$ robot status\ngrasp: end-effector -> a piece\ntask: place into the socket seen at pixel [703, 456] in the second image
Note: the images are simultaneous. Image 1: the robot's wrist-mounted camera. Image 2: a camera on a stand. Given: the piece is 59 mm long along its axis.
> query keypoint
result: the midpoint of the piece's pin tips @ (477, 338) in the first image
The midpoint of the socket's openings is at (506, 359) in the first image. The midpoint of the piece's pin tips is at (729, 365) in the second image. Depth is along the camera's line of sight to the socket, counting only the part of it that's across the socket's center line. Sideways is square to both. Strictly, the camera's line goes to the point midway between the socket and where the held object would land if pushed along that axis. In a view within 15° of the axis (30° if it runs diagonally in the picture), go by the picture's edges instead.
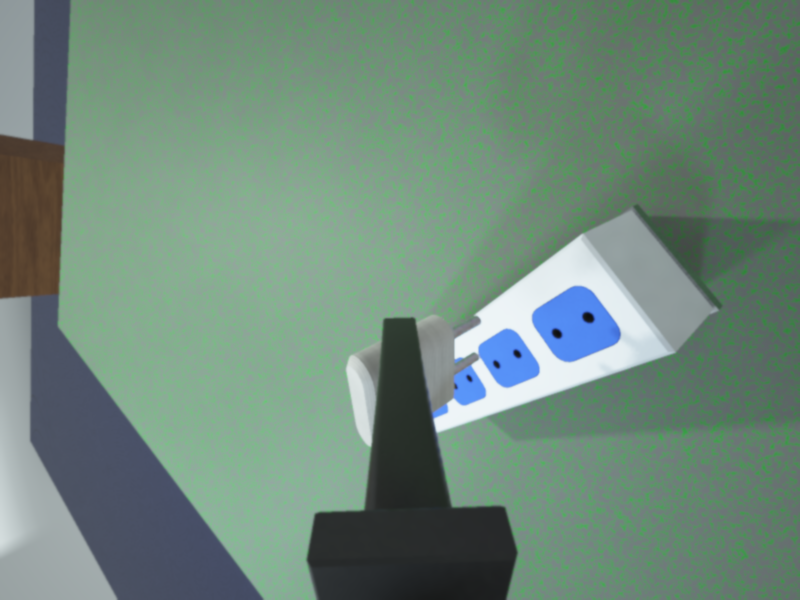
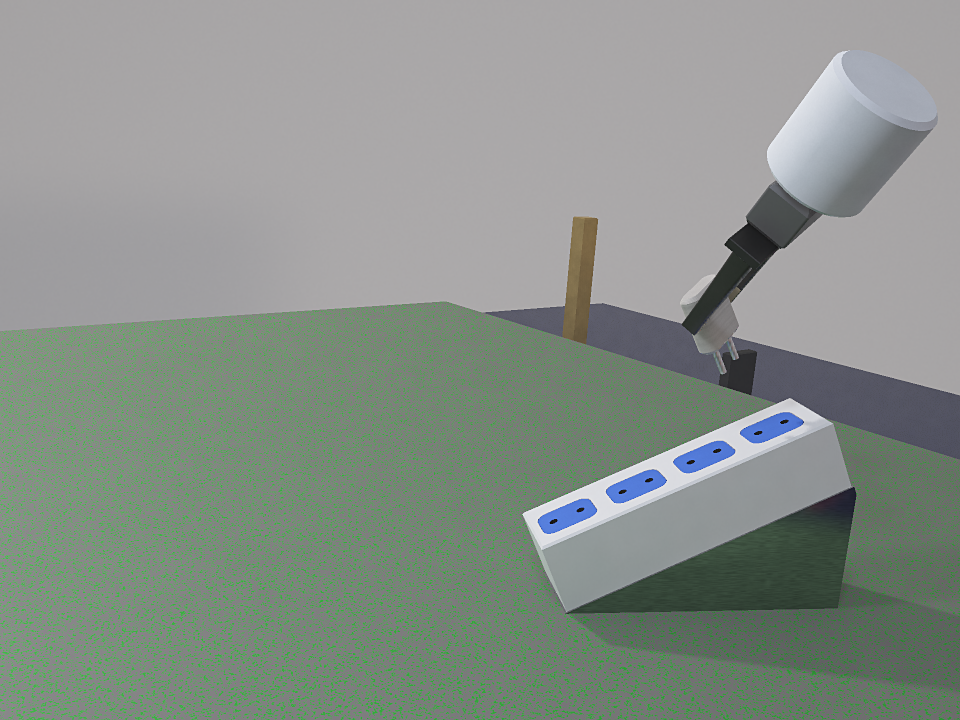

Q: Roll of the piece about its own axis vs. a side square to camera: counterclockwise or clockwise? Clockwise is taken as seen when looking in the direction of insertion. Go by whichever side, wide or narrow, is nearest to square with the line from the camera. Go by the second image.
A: clockwise
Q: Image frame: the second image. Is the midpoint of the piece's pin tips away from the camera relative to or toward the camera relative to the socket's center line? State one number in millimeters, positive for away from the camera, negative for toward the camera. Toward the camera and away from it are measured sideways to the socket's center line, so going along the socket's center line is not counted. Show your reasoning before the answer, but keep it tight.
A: The second image: tip at (729, 365), socket at (703, 456)
The first image: tip at (477, 338), socket at (506, 359)
Let g be the gap along the axis, d the offset away from the second image's camera, and s the offset to the right in the second image
s ≈ 33.9 mm
In the second image it looks 51.7 mm out along the axis: 0.9 g + 0.44 d - 0.01 s = 51.7
In the first image it looks -13.8 mm across the axis (down is positive): -0.93 d + 0.36 s = -13.8
Solving: g = 44.2 mm, d = 28.0 mm
So: 28.0
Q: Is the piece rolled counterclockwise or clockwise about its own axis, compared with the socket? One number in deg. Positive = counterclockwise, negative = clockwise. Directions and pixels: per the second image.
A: 39
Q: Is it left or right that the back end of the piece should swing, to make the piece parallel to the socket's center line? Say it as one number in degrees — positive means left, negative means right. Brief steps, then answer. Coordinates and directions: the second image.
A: Tip at (729, 365)
50 mm back along its center line: (703, 298)
If it were straight, that would be at (708, 297)
The difference has a component of 4.6 px left
At about 1.59 px/mm, that's 4.6 / 1.59 = 2.9 mm
Its back end leans asin(2.9 / 50) = 3° that way, so its tip points right
So: -3
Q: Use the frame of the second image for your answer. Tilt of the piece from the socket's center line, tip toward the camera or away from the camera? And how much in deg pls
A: away, 1°
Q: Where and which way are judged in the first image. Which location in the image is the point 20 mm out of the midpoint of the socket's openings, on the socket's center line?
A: (483, 375)
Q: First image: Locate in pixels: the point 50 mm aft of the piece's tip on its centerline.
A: (380, 395)
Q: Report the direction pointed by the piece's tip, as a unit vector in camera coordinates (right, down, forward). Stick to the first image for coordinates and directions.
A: [0.79, -0.36, 0.50]
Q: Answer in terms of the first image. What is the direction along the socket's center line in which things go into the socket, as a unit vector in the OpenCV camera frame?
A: [0.77, -0.34, 0.55]
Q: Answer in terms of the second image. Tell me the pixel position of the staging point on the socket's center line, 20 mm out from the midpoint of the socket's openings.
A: (695, 429)
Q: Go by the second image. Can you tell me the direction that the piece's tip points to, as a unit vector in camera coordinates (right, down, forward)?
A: [0.41, 0.87, 0.28]
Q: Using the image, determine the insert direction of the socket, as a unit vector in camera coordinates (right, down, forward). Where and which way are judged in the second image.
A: [0.35, 0.89, 0.29]
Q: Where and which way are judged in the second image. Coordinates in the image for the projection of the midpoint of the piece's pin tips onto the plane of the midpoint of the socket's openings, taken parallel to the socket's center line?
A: (748, 424)
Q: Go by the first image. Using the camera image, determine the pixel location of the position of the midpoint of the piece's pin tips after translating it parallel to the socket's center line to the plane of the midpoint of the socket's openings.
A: (536, 302)
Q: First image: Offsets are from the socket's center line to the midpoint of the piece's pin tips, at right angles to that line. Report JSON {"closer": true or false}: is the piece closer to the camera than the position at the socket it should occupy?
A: {"closer": true}
